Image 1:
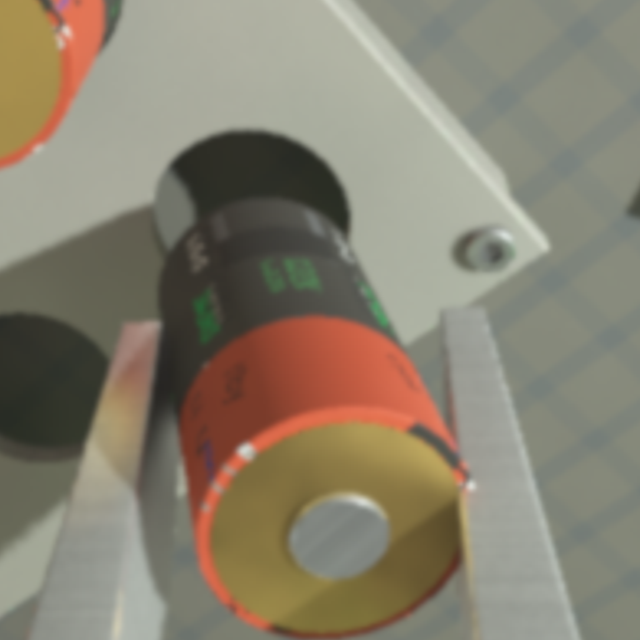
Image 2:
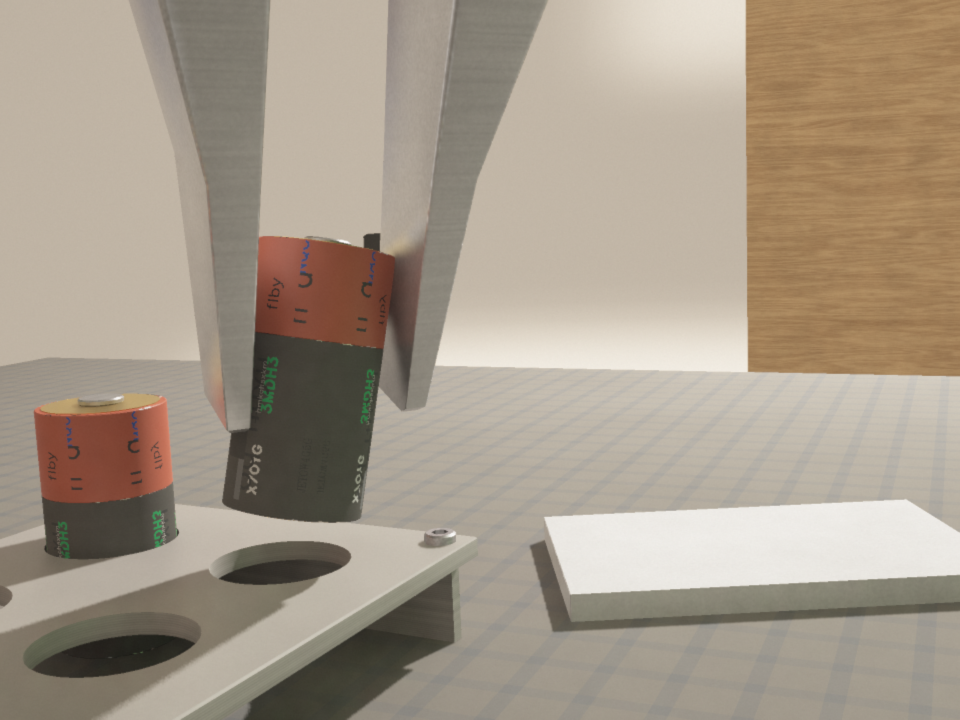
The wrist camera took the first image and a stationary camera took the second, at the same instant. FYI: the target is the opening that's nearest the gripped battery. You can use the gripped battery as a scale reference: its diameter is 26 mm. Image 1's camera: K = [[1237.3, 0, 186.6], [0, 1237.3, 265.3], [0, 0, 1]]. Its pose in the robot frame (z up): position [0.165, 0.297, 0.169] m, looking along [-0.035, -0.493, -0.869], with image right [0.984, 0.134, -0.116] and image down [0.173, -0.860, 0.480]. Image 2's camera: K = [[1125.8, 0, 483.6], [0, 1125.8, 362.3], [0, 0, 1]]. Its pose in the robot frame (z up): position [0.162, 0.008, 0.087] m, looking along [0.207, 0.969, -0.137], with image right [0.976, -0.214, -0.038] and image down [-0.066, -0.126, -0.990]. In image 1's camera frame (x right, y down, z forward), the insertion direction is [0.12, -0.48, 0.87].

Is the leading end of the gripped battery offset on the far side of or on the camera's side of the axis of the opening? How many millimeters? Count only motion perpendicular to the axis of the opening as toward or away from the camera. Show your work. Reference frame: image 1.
Image 1: tip at [258, 291], opening at [249, 222]
Image 2: tip at [291, 510], opening at [281, 561]
Let g be the gap along the axis, d the offset away from image 1's camera, and s the offset to the right in image 1
s ≈ 2.4 mm
In image 1 it looks 8.5 mm out along the axis: 0.46 g + 0.89 d - 0.01 s = 8.5
In image 2 it looks 9.2 mm out along the axis: 0.96 g - 0.3 d + 0.02 s = 9.2
Solving: g = 10.8 mm, d = 4.0 mm
So: far side, 4.0 mm
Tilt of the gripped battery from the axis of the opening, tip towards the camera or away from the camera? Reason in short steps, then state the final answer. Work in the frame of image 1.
Tip at [258, 291]
50 mm back along its center line: [337, 531]
If it were straight, that would be at [223, 561]
The difference has a component of 37.9 px towards the camera
At about 8.35 px/mm, that's 37.9 / 8.35 = 4.5 mm
Its rear end leans asin(4.5 / 50) = 5° that way, so its tip points away from the camera
So: away
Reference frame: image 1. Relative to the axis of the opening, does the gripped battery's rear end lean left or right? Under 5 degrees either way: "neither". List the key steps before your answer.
Tip at [258, 291]
50 mm back along its center line: [337, 531]
If it were straight, that would be at [223, 561]
The difference has a component of 108.8 px right
At about 10.95 px/mm, that's 108.8 / 10.95 = 9.9 mm
Its rear end leans asin(9.9 / 50) = 11° that way, so its tip points left
So: right
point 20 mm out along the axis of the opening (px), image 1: [237, 297]
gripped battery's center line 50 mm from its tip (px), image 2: [327, 246]
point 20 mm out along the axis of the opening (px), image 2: [274, 459]
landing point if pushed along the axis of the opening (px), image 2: [295, 566]
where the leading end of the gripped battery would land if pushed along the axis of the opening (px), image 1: [263, 251]
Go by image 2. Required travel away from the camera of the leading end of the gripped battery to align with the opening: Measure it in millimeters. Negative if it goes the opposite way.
3.9
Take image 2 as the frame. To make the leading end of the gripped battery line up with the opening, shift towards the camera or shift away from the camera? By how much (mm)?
away, 3.9 mm
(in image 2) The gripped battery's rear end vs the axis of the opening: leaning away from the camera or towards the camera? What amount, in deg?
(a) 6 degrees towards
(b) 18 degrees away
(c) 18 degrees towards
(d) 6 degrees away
d
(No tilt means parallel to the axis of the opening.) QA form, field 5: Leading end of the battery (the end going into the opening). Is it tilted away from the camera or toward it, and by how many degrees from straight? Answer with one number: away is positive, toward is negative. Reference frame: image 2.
-6°
